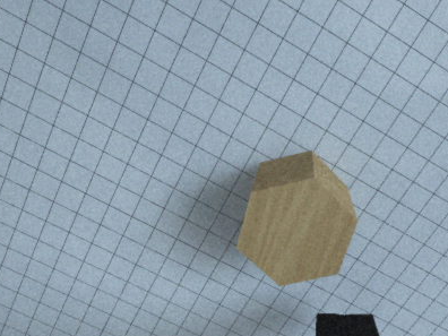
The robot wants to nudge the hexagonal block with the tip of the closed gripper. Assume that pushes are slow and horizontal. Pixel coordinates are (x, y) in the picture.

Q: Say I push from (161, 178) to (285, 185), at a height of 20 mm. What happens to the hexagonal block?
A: It slides, and turns clockwise by about 20° (seen from above).
